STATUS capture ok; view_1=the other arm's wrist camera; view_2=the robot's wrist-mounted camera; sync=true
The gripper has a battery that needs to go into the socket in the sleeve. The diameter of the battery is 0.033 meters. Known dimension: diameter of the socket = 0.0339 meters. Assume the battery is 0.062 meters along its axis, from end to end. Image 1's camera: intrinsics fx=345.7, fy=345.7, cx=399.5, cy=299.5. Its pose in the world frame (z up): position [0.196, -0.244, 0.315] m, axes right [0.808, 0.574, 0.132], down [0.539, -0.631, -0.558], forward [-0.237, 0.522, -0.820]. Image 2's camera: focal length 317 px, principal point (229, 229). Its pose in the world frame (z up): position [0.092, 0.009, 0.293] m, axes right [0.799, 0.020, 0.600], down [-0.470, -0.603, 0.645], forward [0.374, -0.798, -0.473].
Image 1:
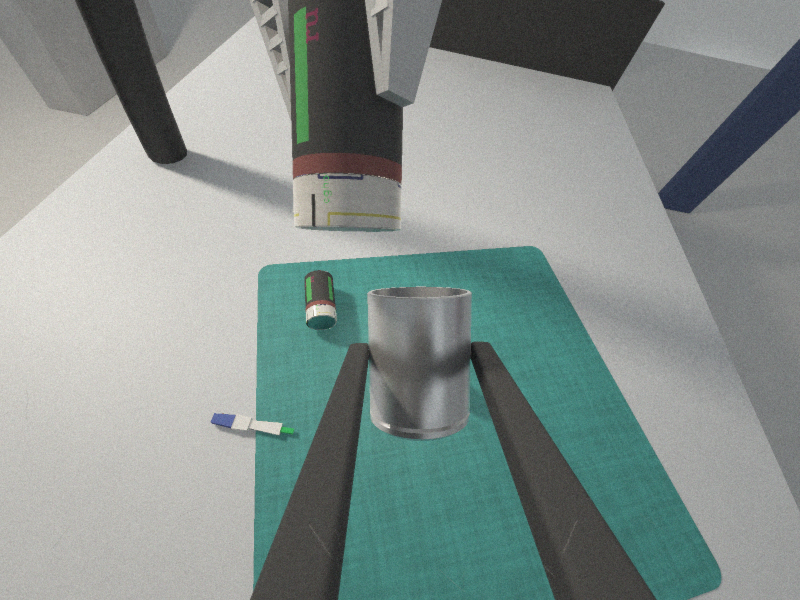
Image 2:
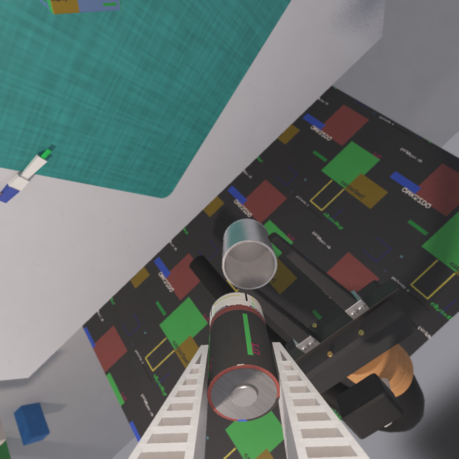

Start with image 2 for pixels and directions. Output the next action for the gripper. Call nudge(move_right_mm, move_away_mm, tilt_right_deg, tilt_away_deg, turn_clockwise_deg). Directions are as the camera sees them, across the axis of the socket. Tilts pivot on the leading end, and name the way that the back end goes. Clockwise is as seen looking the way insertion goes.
nudge(11.0, -23.2, -2, 0, 0)
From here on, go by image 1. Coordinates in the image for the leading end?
(348, 229)
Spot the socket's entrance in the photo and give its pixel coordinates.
(419, 291)
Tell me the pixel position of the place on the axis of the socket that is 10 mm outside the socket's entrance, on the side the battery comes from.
(419, 263)
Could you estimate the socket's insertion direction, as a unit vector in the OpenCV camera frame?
[0.01, 0.99, 0.13]
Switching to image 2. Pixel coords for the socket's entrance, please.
(249, 265)
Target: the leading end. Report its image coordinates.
(236, 315)
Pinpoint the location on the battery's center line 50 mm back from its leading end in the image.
(242, 376)
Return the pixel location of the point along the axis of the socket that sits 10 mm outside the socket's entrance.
(250, 272)
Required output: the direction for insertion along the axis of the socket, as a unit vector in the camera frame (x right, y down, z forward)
[0.00, -0.33, 0.94]
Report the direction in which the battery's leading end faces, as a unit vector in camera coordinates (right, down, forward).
[-0.04, -0.33, 0.94]
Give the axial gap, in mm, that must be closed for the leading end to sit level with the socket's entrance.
21.1 mm
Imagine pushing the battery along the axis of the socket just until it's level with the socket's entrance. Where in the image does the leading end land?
(235, 297)
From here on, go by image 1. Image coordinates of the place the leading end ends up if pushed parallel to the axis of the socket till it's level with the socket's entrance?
(350, 295)
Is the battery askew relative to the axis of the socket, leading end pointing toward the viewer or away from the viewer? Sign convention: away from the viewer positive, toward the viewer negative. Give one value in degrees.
1
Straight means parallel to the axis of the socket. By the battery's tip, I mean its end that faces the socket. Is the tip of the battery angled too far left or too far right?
Too far left
